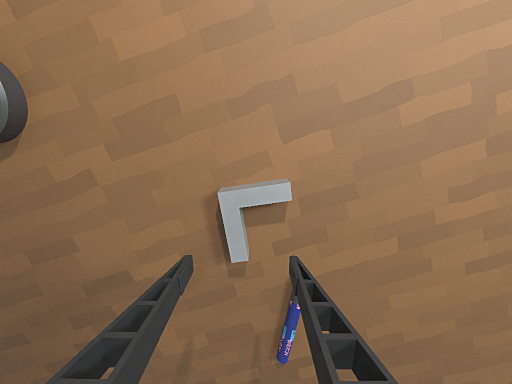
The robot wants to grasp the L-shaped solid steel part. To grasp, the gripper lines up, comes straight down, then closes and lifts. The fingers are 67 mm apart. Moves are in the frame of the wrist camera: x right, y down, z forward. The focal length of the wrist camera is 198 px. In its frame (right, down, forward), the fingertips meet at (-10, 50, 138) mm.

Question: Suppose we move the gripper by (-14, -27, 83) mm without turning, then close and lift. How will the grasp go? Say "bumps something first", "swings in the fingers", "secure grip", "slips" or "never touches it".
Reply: secure grip

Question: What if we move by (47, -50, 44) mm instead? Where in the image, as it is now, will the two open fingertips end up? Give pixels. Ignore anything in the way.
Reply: (259, 191) and (332, 192)

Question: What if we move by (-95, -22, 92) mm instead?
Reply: (136, 215) and (194, 215)

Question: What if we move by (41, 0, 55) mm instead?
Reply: (252, 242) and (321, 243)

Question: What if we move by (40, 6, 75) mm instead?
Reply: (252, 244) and (314, 244)

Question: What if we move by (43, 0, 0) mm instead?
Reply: (254, 263) and (350, 263)

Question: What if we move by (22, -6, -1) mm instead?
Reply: (224, 255) and (321, 256)

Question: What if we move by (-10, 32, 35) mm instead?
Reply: (195, 285) and (271, 286)
